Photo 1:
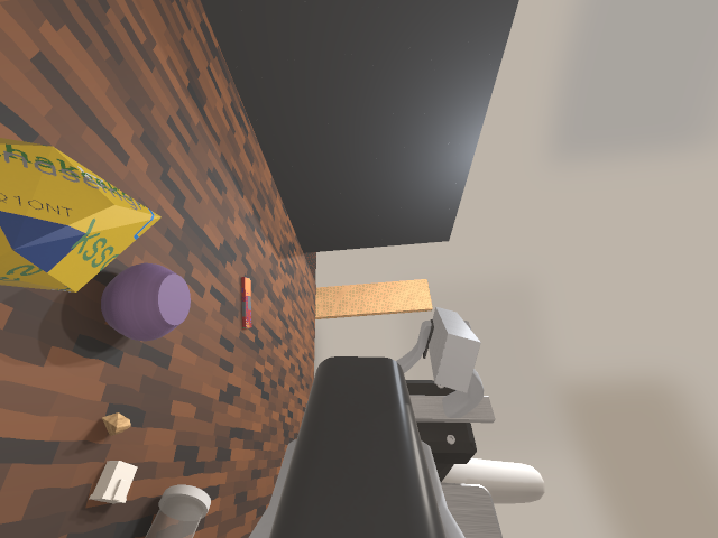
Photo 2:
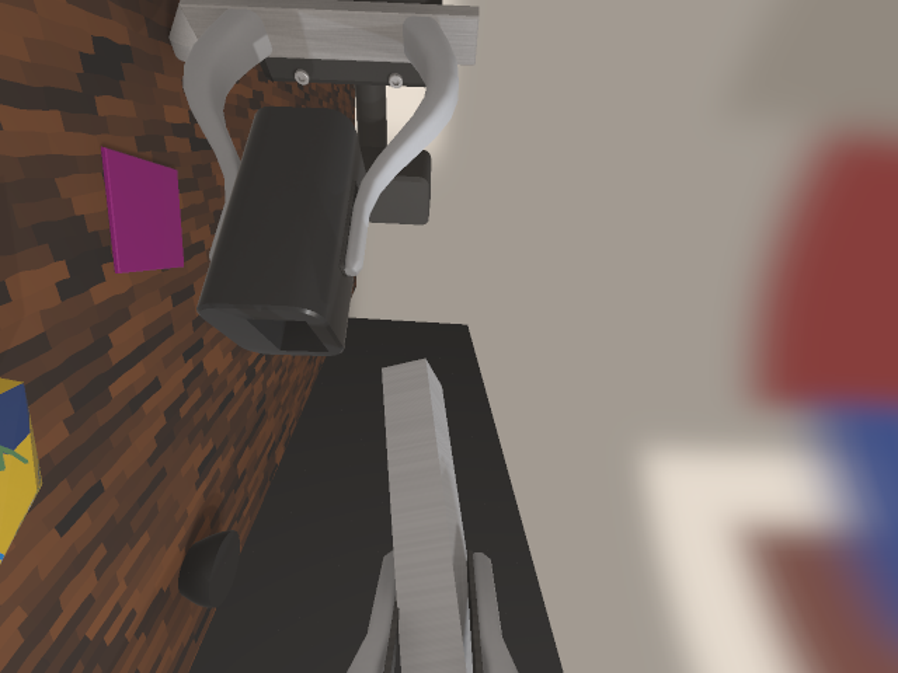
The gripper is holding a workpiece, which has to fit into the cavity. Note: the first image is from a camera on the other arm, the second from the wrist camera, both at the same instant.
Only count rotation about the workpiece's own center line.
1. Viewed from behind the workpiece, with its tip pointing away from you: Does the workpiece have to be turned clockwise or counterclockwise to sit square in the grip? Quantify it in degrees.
clockwise, 13 deg

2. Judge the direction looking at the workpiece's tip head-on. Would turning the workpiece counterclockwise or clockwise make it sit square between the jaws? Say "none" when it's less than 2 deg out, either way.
counterclockwise

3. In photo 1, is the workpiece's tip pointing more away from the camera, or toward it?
toward

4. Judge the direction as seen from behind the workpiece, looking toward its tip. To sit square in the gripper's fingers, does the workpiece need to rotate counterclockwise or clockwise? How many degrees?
clockwise, 13 deg
